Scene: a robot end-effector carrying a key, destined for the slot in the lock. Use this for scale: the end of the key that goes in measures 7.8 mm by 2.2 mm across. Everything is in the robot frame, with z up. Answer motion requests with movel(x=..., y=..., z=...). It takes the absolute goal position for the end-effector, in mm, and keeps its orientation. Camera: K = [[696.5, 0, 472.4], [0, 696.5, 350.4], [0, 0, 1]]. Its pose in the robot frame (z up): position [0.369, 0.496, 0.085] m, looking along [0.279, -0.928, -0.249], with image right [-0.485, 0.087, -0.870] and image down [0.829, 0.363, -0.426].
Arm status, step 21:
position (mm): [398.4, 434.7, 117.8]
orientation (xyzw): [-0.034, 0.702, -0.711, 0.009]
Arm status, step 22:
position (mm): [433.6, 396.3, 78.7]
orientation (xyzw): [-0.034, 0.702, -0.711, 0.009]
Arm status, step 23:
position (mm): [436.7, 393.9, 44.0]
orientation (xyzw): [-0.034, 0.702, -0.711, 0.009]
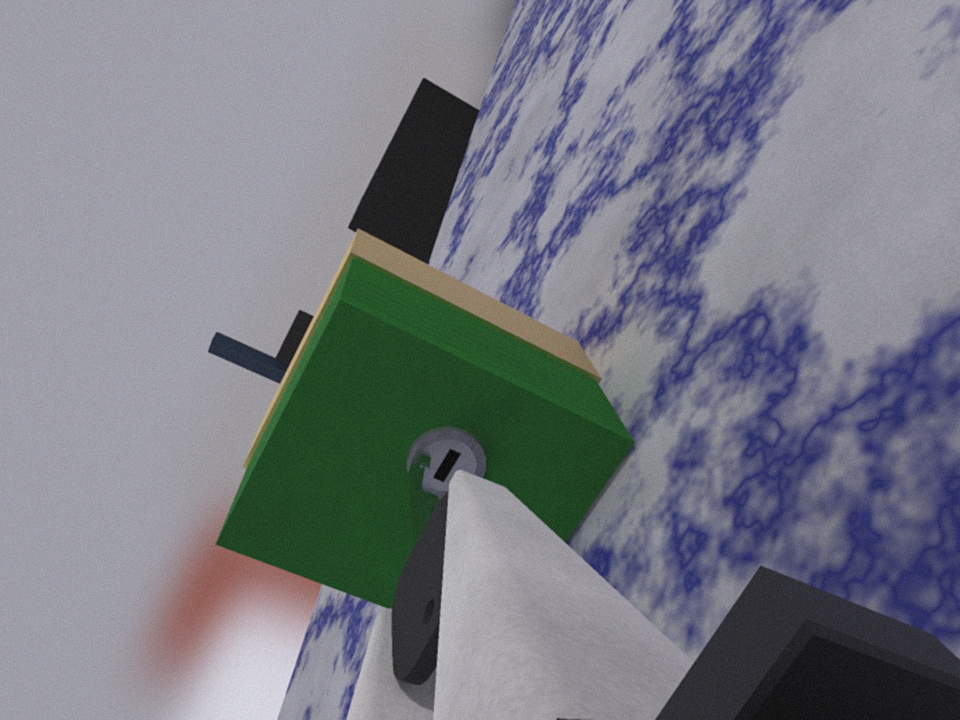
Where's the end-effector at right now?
[436.7, 393.9, 44.0]

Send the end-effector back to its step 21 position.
movel(x=398.4, y=434.7, z=117.8)

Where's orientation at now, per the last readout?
[-0.034, 0.702, -0.711, 0.009]
